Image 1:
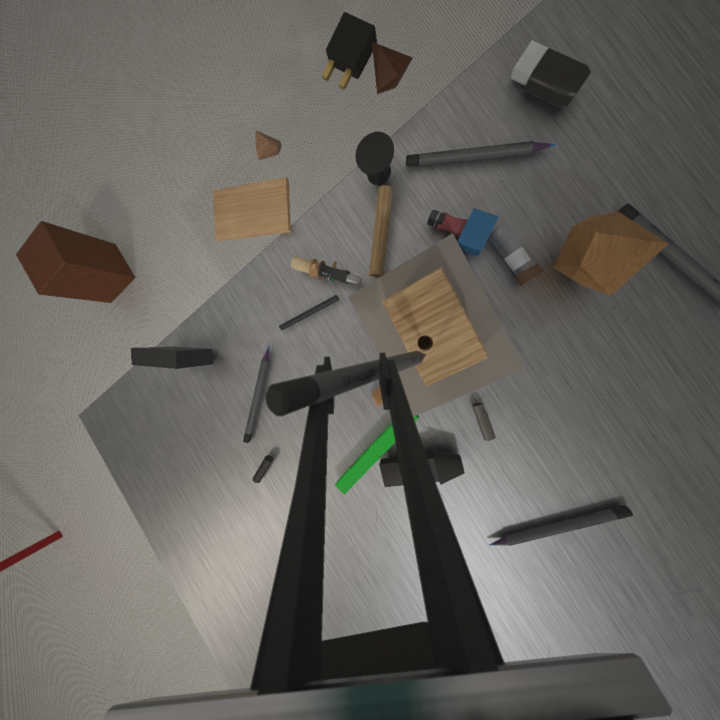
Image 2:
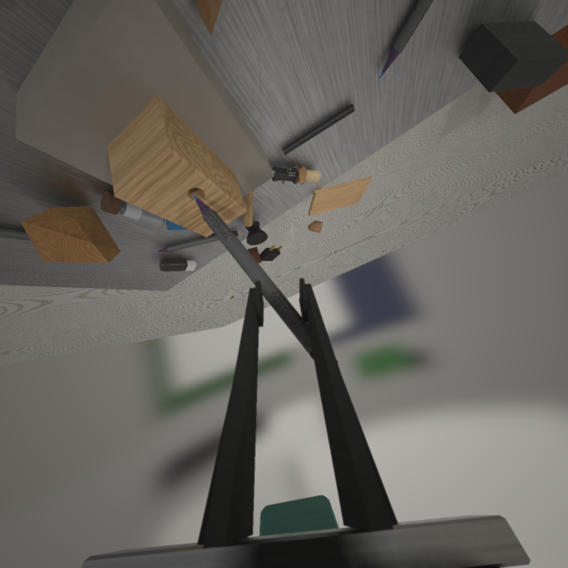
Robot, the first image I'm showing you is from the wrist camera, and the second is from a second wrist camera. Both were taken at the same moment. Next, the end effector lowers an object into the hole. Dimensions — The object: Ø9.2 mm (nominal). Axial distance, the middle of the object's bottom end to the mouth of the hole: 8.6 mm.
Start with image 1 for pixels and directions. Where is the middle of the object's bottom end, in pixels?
(425, 354)
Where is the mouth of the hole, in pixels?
(425, 342)
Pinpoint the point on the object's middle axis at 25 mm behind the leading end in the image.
(413, 358)
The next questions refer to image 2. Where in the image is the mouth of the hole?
(196, 194)
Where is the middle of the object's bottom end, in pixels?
(193, 195)
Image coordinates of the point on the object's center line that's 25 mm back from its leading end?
(215, 222)
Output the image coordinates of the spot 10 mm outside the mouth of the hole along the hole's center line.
(199, 206)
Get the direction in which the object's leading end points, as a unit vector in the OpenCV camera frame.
[-0.62, -0.75, 0.22]
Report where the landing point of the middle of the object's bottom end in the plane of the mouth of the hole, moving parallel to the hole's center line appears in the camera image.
(191, 185)
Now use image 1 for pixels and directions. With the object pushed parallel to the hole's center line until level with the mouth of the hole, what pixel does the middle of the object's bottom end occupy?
(425, 354)
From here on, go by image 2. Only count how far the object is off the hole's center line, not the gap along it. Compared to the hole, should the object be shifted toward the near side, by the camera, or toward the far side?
Toward the far side, 8.3 mm.
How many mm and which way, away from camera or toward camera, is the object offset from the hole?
8.3 mm toward the camera.
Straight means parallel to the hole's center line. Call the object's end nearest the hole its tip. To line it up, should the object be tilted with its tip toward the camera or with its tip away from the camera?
Tilt it 6° with its tip toward the camera.
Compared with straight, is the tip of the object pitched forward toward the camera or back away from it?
The tip is pitched back away from the camera.
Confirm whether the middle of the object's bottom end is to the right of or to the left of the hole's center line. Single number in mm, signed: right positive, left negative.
-1.7
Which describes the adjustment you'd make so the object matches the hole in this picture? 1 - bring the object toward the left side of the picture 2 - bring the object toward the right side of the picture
2
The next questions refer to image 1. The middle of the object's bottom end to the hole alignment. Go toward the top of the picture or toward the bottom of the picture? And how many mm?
8.4 mm up
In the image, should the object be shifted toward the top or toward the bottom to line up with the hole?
Toward the top
